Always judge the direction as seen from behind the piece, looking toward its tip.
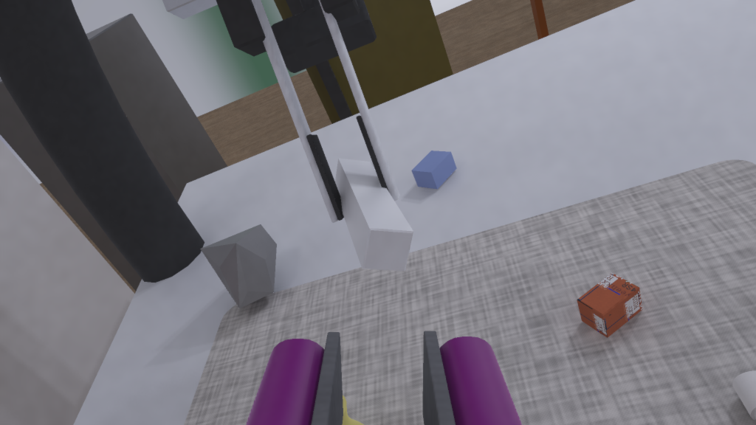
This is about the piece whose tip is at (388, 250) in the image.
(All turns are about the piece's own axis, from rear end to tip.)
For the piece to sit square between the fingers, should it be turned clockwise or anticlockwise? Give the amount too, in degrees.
Clockwise, 30.7°
